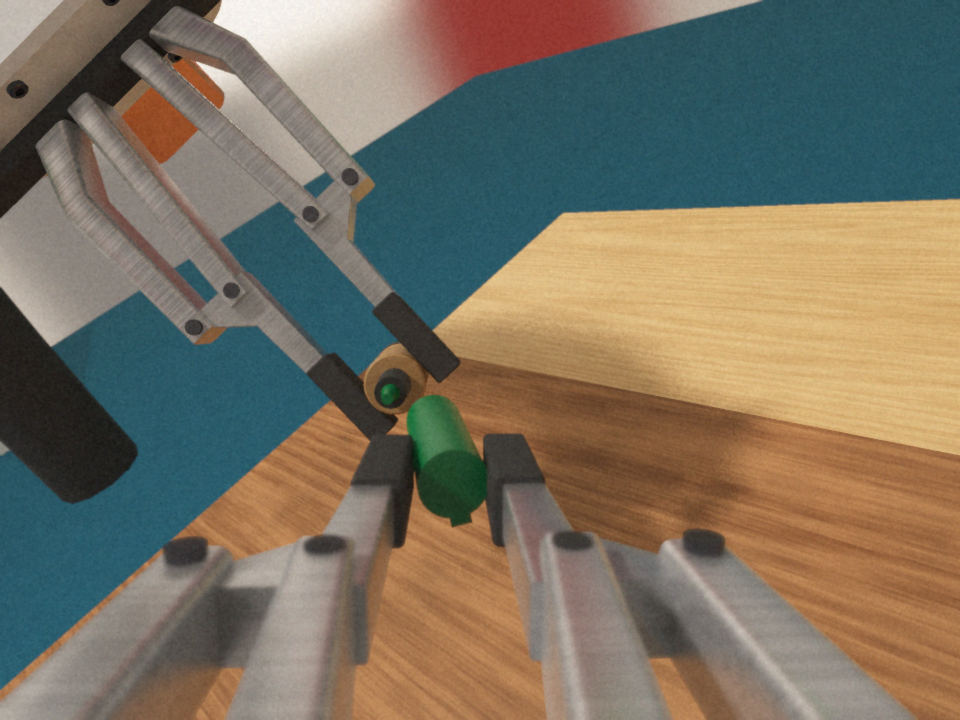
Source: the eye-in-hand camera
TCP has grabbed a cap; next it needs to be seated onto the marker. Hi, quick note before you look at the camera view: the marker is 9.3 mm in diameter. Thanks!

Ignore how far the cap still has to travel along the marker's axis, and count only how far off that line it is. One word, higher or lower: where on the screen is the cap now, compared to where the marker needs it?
lower
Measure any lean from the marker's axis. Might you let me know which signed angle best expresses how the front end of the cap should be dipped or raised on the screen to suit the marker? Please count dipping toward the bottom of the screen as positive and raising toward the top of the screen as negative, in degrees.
+4.0°
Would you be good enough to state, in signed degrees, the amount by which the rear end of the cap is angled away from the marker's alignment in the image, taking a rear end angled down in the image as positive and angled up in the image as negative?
+4.0°
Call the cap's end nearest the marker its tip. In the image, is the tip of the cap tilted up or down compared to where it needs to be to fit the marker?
up
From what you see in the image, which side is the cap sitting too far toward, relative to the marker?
The right
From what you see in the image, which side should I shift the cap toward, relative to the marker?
The left
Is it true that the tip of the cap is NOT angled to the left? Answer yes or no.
no
